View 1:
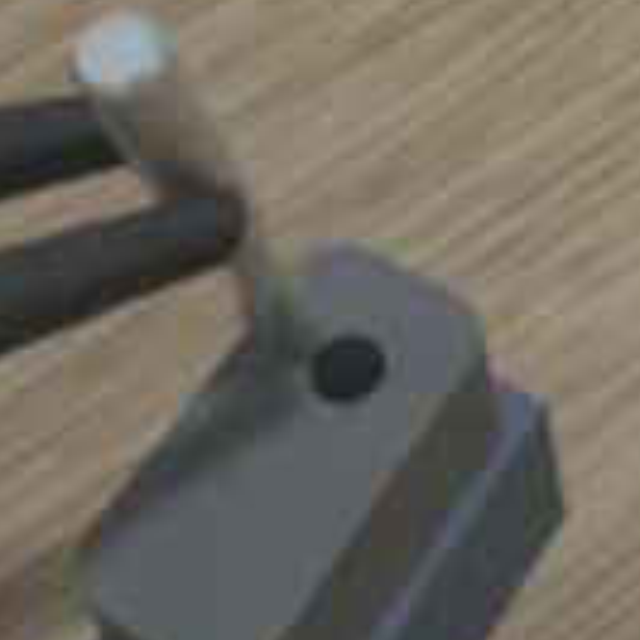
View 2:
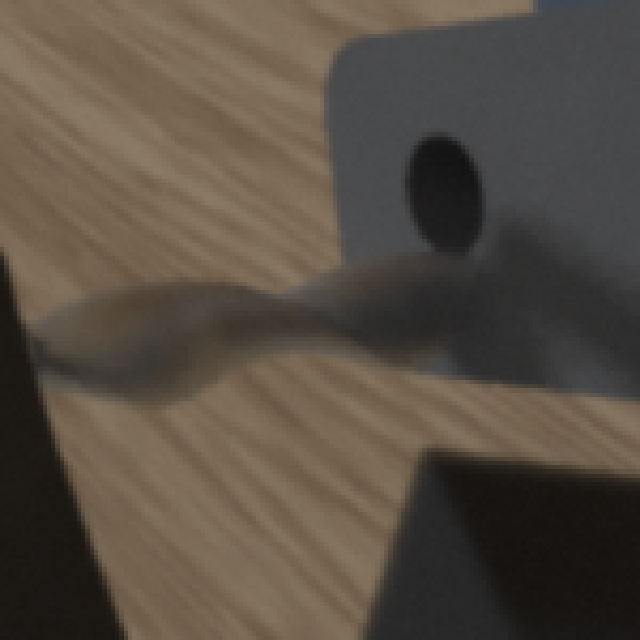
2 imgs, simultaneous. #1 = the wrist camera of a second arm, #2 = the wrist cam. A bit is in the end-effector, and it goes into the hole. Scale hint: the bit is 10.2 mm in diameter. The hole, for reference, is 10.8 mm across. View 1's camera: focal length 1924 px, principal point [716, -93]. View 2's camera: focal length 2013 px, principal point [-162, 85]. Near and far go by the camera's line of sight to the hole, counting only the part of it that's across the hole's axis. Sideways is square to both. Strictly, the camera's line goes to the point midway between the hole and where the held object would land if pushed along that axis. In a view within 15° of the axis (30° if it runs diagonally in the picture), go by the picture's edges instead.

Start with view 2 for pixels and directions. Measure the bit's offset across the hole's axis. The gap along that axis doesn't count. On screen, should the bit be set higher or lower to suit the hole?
higher
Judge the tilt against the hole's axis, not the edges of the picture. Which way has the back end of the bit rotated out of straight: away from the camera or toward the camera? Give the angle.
Toward the camera, 8°
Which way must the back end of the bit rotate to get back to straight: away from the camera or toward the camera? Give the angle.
Away from the camera, 8°
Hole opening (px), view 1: [347, 368]
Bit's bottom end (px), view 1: [290, 337]
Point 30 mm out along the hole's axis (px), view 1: [308, 252]
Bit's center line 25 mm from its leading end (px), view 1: [247, 266]
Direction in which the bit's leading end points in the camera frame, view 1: [0.04, 0.55, 0.84]
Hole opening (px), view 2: [444, 195]
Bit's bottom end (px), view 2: [452, 305]
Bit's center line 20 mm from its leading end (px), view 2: [269, 329]
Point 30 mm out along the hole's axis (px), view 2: [137, 241]
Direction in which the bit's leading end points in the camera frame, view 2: [0.89, -0.05, 0.46]
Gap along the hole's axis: 0.0007 m
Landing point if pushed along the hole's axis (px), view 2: [459, 304]
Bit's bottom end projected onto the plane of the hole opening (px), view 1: [291, 339]
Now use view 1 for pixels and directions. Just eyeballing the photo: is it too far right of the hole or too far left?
It's too far left.
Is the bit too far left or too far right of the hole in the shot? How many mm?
Left, 5.7 mm
